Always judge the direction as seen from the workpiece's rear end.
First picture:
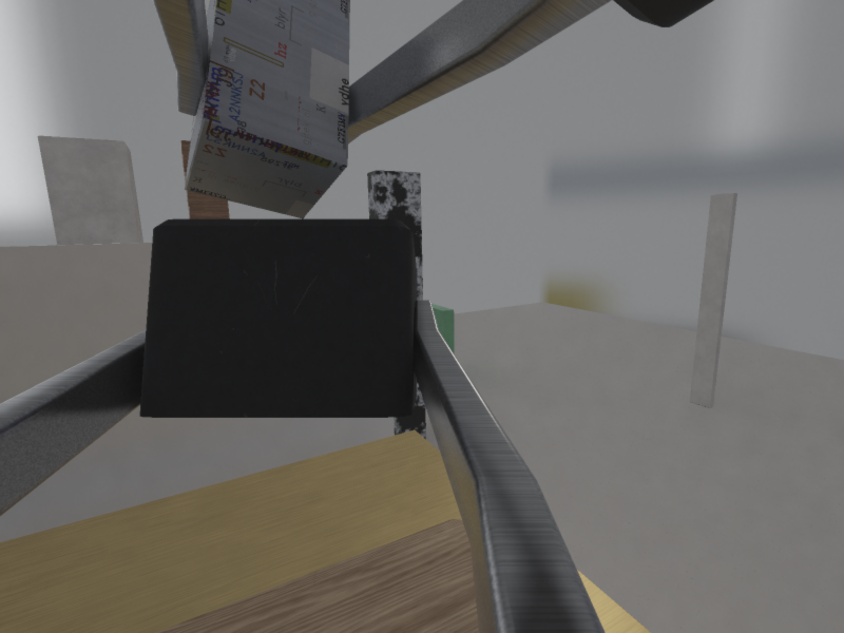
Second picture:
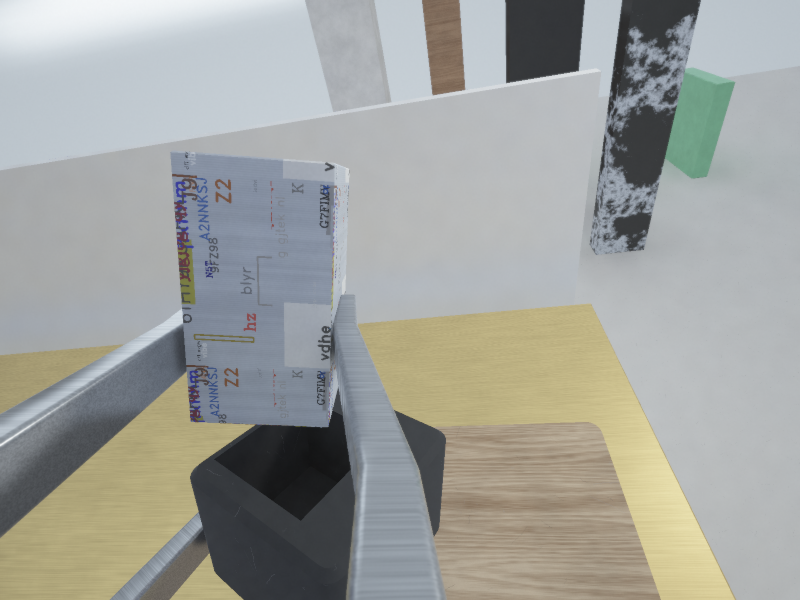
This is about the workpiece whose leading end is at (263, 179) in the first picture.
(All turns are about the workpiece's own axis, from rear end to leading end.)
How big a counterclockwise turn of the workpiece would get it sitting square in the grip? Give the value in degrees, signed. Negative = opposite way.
0
